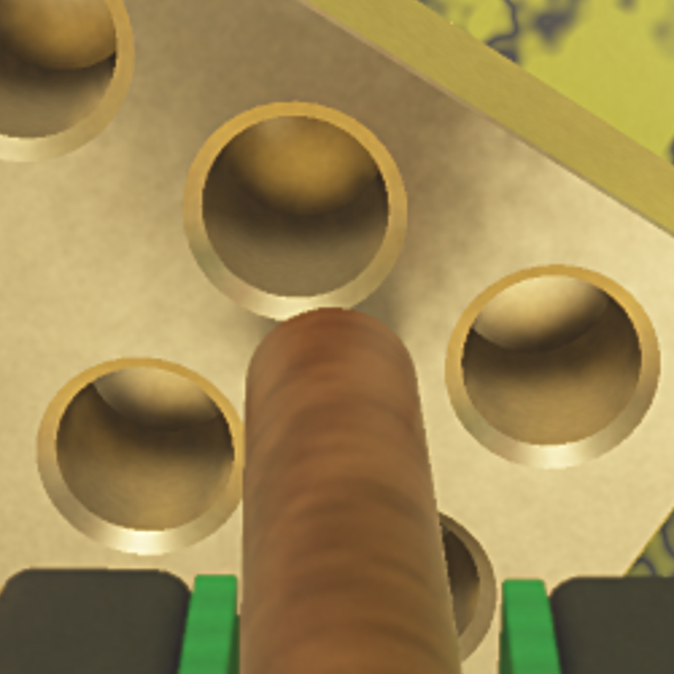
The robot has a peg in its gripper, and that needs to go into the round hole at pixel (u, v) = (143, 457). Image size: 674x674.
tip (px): (331, 388)
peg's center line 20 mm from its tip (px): (340, 518)
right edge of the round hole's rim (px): (232, 470)
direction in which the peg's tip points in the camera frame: [-0.07, -0.49, 0.87]
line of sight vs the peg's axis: 23 deg

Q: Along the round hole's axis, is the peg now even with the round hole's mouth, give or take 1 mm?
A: no
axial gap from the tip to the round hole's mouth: 7 mm
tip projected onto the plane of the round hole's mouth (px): (333, 354)

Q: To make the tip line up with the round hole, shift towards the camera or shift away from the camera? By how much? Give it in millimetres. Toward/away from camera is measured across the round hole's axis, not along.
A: 10 mm away

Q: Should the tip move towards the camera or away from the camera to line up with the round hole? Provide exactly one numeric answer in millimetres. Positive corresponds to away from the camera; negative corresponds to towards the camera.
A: 10

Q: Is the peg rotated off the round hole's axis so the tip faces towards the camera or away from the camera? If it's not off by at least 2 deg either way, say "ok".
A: ok

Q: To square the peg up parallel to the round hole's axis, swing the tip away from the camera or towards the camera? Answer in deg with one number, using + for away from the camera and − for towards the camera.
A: 1

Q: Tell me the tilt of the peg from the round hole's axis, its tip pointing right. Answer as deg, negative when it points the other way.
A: -3
